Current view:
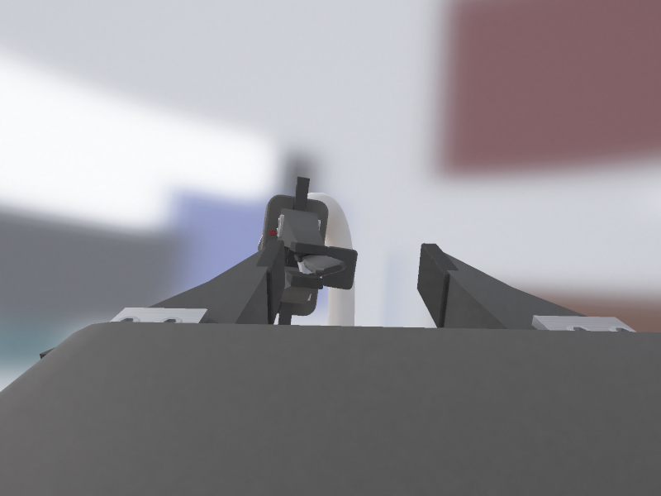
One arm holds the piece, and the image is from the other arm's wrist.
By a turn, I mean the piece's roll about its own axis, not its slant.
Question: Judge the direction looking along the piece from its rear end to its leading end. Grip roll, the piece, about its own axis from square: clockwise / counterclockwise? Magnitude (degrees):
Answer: Clockwise, 23 degrees
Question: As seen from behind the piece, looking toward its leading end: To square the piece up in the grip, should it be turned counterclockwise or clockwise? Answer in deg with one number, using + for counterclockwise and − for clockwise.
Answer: 23
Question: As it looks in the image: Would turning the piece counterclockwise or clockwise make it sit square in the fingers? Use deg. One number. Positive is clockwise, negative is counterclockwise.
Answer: 23
